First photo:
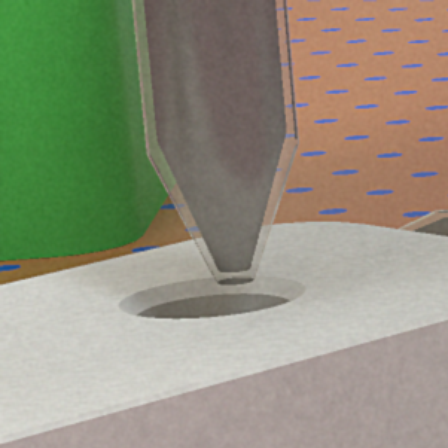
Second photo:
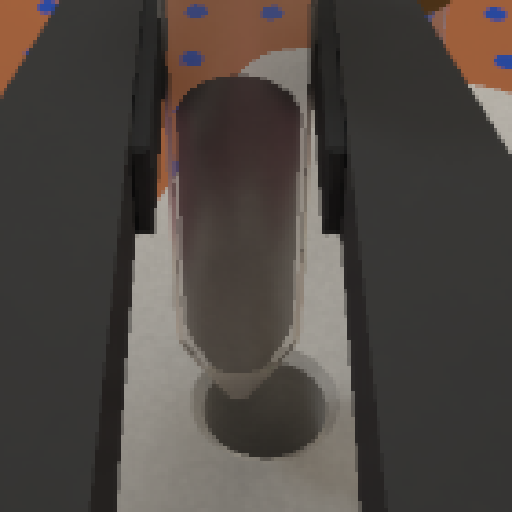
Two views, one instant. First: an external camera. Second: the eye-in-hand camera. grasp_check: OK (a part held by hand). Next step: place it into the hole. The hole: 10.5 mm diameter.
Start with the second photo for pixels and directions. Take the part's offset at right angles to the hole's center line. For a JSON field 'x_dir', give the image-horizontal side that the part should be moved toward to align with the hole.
right
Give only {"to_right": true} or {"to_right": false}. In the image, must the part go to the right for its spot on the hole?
{"to_right": true}
